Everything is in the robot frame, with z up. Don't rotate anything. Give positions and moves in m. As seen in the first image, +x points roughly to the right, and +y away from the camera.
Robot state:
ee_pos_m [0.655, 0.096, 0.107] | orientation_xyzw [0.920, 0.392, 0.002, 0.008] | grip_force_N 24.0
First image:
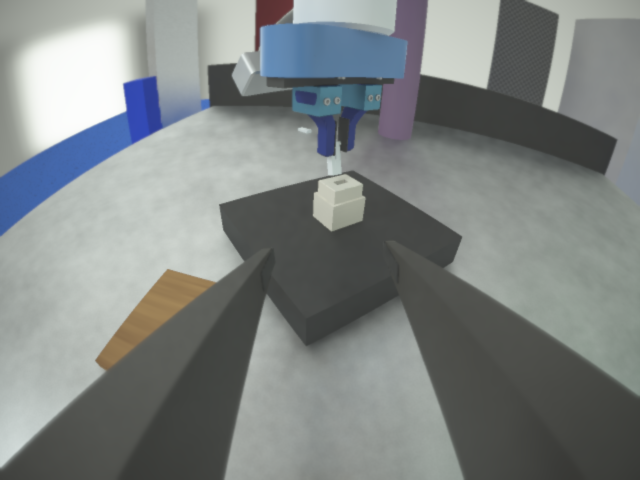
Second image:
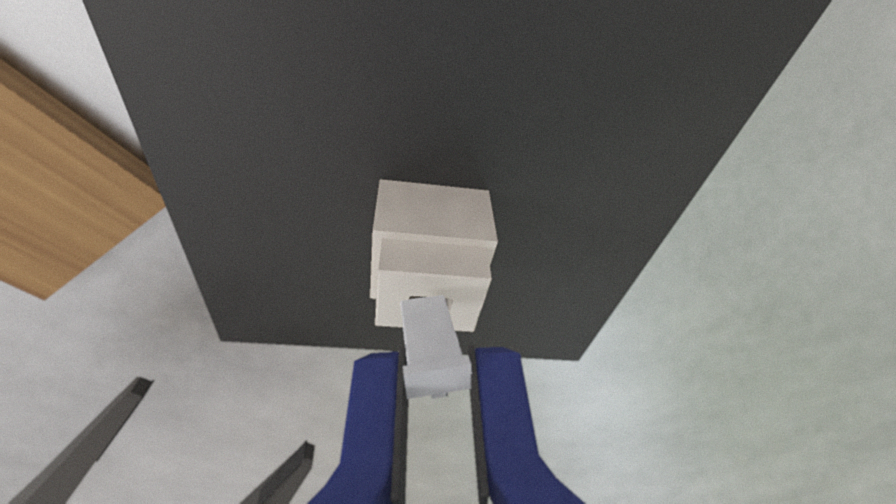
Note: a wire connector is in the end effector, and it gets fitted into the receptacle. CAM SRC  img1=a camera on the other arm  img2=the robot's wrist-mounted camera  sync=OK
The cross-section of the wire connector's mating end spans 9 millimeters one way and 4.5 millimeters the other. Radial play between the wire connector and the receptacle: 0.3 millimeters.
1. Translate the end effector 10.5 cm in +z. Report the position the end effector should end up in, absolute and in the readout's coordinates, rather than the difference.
[0.655, 0.096, 0.212]
